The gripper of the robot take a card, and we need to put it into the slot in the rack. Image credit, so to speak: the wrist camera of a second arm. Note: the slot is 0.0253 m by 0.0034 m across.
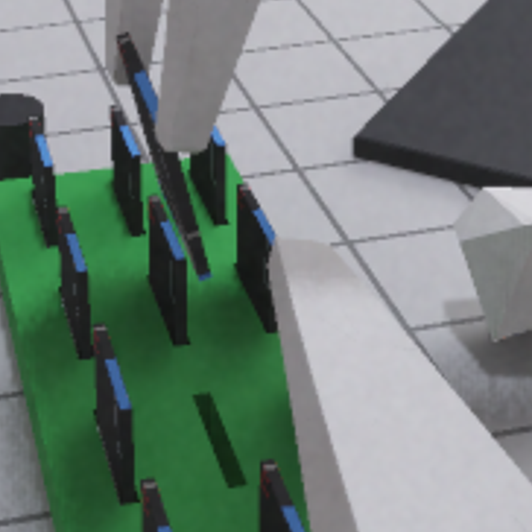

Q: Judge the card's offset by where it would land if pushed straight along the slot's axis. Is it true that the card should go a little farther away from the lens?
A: No
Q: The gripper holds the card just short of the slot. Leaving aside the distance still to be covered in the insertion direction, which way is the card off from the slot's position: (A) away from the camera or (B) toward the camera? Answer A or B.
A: A
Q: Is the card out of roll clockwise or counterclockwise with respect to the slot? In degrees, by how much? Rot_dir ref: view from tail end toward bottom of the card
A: counterclockwise, 1°
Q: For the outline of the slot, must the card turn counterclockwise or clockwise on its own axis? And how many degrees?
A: clockwise, 1°
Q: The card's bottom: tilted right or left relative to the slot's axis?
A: right
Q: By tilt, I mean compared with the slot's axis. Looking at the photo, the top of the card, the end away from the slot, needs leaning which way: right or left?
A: right
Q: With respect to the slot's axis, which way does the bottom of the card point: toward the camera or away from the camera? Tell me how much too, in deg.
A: away, 13°
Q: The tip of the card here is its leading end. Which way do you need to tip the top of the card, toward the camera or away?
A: away
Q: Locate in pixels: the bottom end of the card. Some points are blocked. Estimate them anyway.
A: (184, 230)
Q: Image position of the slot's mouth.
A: (218, 438)
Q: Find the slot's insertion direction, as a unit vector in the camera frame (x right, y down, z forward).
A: [0.03, 0.86, 0.52]
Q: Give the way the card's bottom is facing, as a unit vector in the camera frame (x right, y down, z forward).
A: [0.23, 0.70, 0.67]
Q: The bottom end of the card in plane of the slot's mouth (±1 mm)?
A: no
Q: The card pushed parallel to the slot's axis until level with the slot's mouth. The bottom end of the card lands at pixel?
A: (186, 426)
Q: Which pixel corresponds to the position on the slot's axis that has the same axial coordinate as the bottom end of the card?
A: (220, 240)
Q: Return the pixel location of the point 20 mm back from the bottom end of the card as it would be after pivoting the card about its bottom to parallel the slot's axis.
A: (184, 119)
